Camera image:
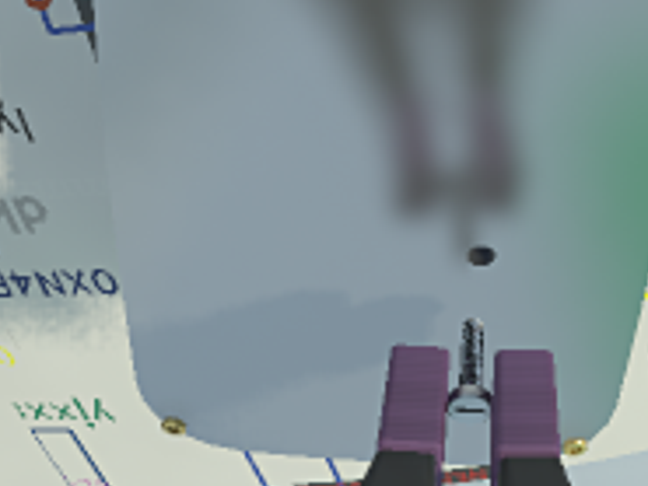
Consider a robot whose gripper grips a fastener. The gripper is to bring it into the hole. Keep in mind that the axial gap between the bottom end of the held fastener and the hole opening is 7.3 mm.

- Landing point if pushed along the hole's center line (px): (470, 291)
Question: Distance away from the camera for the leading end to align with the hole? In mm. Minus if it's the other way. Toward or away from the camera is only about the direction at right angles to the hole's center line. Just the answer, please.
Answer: -7.1
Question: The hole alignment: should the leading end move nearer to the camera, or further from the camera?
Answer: Nearer
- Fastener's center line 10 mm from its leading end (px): (471, 370)
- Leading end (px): (472, 326)
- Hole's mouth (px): (481, 256)
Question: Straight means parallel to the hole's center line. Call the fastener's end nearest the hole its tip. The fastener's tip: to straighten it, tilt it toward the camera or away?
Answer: Toward, by 8°.
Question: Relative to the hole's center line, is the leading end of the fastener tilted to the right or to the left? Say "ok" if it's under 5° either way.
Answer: ok
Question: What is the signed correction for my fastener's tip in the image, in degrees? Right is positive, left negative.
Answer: -3°
